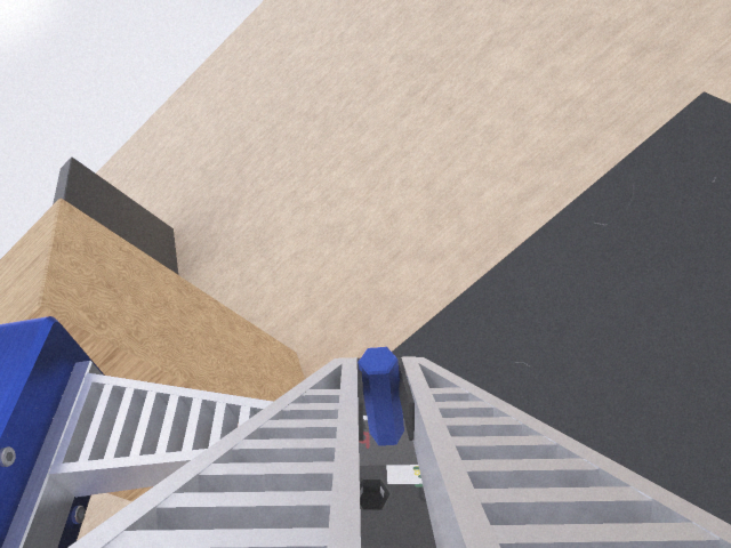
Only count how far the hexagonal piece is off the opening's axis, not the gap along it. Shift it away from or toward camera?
Toward
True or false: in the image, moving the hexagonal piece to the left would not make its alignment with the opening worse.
True
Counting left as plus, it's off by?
-2.6 mm
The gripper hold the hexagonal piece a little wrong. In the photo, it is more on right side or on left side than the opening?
Right side
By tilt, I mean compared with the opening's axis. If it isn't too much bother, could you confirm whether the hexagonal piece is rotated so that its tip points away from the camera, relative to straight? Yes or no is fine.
No
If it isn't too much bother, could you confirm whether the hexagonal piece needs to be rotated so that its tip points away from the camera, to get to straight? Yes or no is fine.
Yes
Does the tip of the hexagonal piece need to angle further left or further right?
Further left
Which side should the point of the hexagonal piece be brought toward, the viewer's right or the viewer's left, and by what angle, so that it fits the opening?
The viewer's left, 6°
